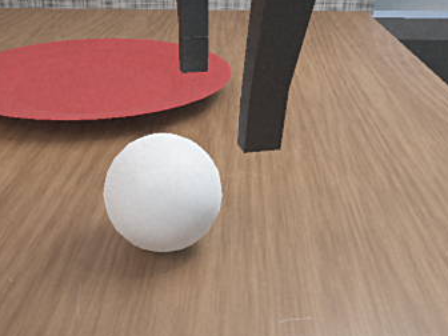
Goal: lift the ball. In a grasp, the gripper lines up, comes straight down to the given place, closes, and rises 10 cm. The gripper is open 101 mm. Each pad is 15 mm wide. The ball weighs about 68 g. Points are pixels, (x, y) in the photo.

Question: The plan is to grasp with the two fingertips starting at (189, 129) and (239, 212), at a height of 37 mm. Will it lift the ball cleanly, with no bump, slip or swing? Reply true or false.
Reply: false
